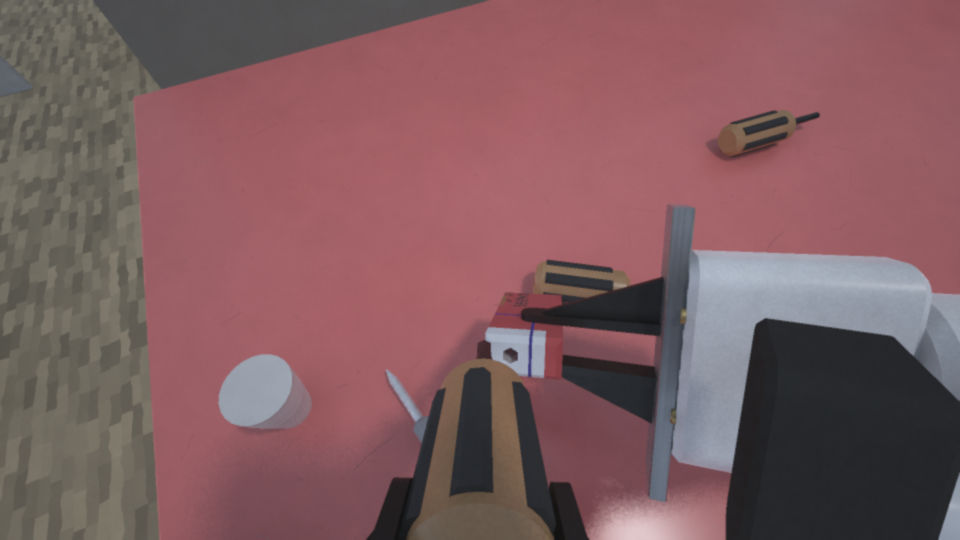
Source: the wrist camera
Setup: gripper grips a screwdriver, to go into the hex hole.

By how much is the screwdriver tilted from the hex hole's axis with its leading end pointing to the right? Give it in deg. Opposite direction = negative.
-9.3

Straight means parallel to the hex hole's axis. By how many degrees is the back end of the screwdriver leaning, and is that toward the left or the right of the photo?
9.3°, toward the right.

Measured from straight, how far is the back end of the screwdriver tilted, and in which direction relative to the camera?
3.0°, toward the camera

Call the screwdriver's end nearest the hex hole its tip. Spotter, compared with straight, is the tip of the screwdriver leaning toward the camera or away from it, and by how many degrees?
Away from the camera, 3.0°

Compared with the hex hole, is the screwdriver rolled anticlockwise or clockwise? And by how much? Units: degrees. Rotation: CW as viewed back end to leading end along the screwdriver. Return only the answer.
clockwise, 1.1°

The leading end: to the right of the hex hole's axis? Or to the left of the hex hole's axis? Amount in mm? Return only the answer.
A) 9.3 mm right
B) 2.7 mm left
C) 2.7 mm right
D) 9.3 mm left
D

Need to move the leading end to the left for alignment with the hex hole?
no

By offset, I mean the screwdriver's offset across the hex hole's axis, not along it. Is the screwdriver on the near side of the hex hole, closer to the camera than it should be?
Yes
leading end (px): (484, 346)
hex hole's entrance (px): (510, 355)
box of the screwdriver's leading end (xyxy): [477, 339, 491, 353]
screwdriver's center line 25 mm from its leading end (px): (483, 383)
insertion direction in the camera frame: [0.19, -0.21, 0.96]
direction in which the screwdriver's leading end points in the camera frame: [0.02, -0.21, 0.98]
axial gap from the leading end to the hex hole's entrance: 1.7 mm
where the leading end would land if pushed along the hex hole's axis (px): (485, 344)
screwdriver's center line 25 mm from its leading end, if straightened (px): (467, 382)
